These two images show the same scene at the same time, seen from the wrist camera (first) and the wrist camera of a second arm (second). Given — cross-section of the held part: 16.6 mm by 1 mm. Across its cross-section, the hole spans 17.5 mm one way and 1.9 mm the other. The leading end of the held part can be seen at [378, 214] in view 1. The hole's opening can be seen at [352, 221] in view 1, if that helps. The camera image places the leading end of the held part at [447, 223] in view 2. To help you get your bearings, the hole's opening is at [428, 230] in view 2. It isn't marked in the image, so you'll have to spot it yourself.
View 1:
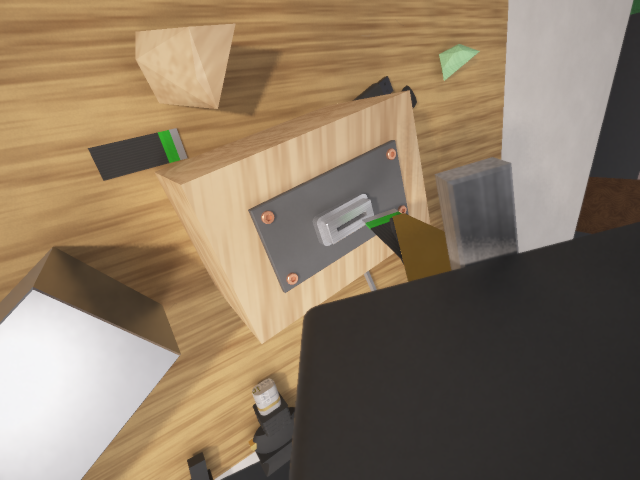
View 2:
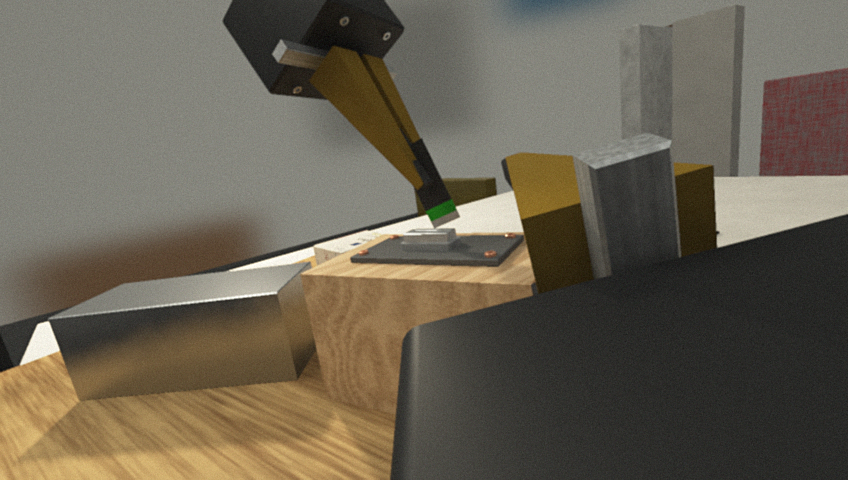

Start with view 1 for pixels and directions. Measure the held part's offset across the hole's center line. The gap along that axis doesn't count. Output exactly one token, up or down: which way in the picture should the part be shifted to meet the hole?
down

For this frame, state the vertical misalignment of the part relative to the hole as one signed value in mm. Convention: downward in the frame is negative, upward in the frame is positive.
+6.0 mm

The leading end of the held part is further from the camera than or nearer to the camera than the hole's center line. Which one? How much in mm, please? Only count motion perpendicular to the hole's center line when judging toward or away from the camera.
10.6 mm further

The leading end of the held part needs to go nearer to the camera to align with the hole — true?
yes

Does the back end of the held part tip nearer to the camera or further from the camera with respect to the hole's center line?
nearer

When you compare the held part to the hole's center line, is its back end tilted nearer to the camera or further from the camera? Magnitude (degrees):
14° nearer

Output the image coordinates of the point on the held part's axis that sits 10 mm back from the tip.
[387, 222]

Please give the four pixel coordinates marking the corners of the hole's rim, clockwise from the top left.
[337, 228], [365, 211], [366, 215], [338, 231]

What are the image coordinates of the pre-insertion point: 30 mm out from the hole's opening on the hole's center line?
[400, 235]

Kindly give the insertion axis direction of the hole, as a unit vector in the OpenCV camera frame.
[-0.54, -0.23, 0.81]

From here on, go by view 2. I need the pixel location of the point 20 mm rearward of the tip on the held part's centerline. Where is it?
[429, 187]

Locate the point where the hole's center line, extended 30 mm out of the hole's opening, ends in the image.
[421, 174]

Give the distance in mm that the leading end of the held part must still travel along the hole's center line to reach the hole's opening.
4.3 mm

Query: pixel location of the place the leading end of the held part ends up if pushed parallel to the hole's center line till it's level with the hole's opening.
[448, 231]

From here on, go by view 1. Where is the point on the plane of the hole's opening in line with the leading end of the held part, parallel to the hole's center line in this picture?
[372, 213]

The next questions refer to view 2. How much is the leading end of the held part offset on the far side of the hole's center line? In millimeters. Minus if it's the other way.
-7.2

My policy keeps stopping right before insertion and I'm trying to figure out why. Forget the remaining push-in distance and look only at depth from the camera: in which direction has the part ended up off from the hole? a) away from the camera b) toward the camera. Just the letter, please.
b

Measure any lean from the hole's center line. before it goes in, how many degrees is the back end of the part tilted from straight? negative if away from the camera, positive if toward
-7°

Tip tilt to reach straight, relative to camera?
7° away from the camera.
